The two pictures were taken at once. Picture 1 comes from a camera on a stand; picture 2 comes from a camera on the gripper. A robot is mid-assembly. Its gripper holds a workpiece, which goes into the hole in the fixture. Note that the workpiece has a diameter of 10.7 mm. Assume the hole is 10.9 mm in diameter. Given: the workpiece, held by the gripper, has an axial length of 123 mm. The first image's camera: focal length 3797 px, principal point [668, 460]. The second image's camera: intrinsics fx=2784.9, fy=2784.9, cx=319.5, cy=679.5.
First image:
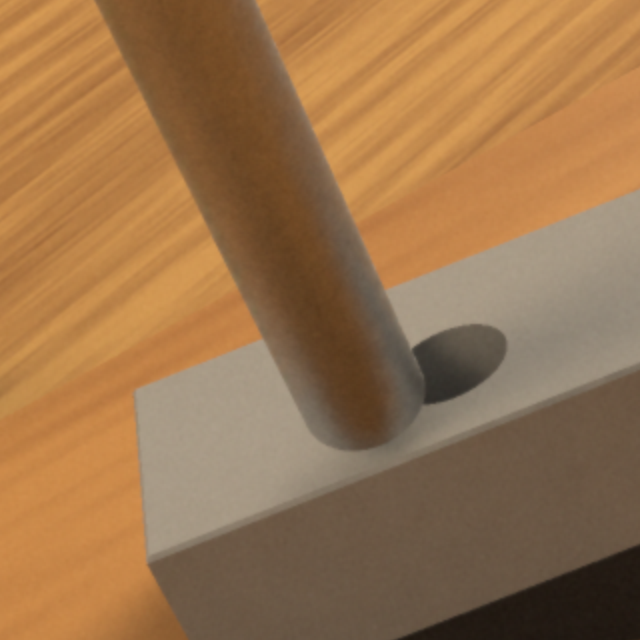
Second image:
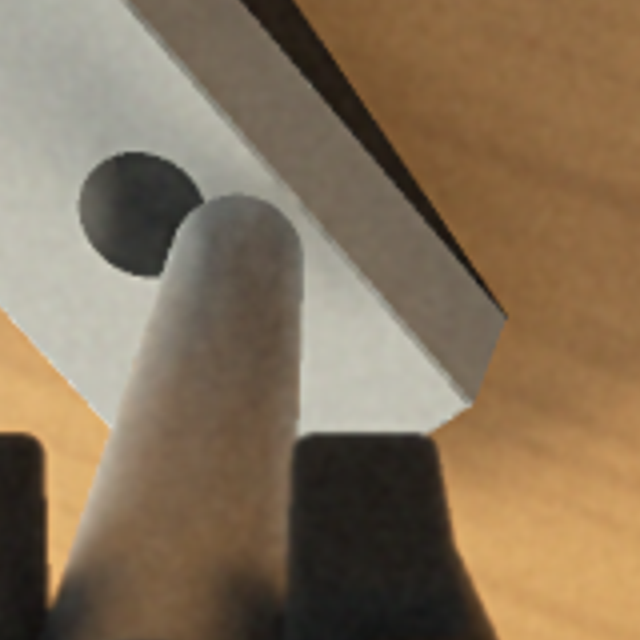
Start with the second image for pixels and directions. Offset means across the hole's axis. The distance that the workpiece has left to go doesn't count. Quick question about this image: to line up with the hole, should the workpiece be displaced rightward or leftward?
It should be displaced leftward.
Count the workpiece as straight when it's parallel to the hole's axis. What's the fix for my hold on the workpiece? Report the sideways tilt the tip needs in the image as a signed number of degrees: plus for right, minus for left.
12.0°
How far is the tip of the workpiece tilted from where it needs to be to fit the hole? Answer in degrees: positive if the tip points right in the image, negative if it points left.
-12.0°
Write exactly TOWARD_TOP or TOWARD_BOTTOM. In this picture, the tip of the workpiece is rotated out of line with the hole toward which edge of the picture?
TOWARD_BOTTOM
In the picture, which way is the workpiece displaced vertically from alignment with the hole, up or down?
Down
